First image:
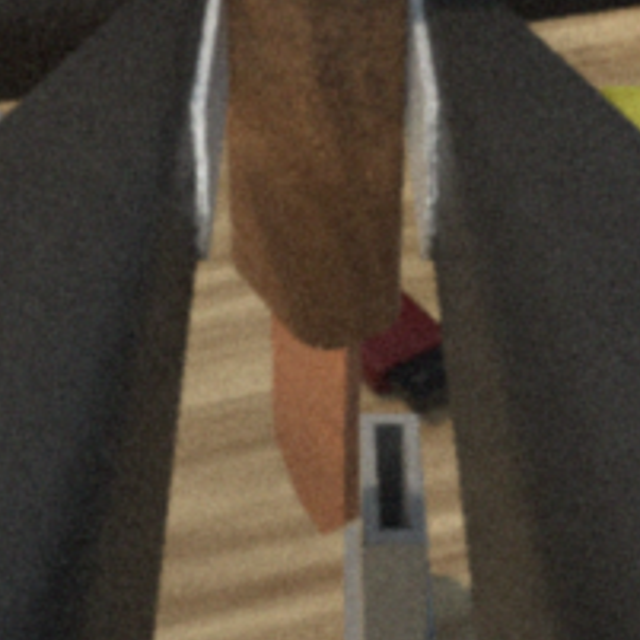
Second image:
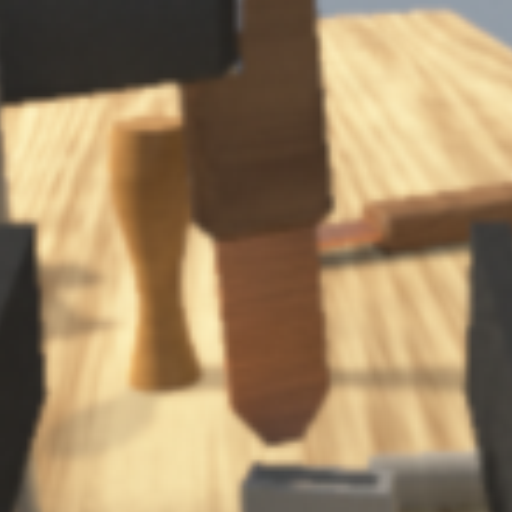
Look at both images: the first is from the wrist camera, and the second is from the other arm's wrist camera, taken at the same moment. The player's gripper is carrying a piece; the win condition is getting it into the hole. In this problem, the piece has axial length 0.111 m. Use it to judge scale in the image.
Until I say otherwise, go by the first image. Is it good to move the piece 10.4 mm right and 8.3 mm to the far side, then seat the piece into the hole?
Not yet. Tilt the piece's tail end 2° to the far side, pivoting on its lower end. Turn it 32° clockwise, as seen from its tail end. Then make that move, and guide it straight in.
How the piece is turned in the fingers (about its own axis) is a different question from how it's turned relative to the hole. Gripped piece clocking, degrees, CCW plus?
+32°
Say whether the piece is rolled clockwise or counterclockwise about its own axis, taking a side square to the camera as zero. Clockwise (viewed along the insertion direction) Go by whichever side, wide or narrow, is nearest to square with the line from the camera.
Counterclockwise
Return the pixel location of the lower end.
(315, 517)
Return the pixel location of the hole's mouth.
(391, 474)
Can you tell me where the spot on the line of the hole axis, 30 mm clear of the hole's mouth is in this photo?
(396, 299)
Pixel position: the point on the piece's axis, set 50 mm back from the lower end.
(313, 215)
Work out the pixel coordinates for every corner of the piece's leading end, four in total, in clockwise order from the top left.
(299, 503), (306, 500), (331, 532), (323, 536)
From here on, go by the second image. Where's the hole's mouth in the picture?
(317, 476)
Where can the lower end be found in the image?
(284, 443)
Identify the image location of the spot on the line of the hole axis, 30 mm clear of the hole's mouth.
(308, 297)
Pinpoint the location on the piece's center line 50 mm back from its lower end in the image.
(257, 157)
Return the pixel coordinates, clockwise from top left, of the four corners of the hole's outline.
(261, 467), (380, 474), (376, 486), (254, 479)
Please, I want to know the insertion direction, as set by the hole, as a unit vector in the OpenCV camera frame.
[0.05, 0.99, 0.12]
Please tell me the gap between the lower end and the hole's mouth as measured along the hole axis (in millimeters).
0.3 mm
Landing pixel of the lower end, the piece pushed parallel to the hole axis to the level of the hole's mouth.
(284, 444)
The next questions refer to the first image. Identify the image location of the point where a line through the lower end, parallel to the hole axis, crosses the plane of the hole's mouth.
(315, 519)
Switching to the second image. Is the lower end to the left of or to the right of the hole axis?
Left
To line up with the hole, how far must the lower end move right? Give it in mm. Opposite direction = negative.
+5.2
